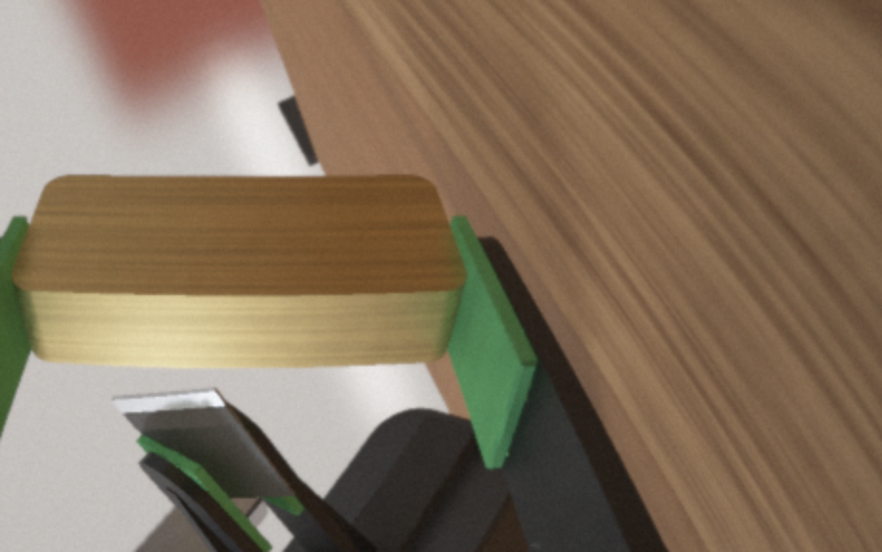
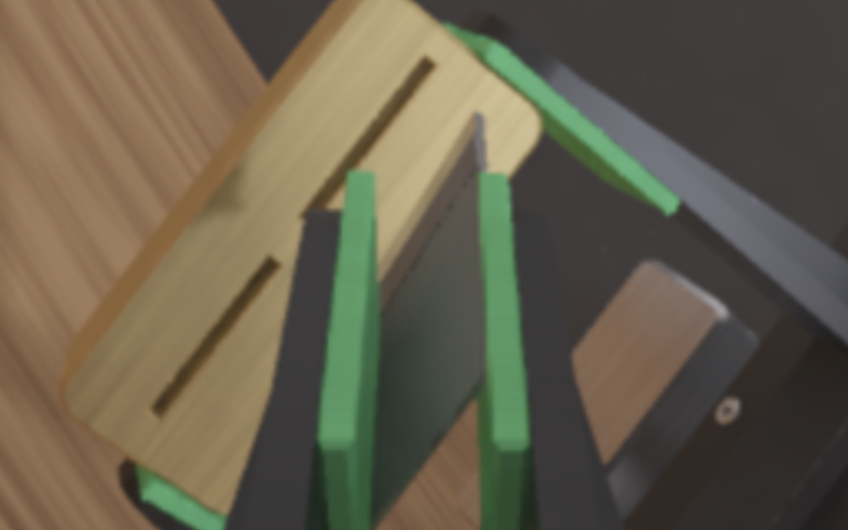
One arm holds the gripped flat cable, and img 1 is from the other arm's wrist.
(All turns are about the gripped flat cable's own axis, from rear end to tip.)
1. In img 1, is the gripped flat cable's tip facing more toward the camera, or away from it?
toward
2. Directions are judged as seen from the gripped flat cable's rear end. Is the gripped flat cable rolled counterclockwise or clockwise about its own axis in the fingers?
clockwise
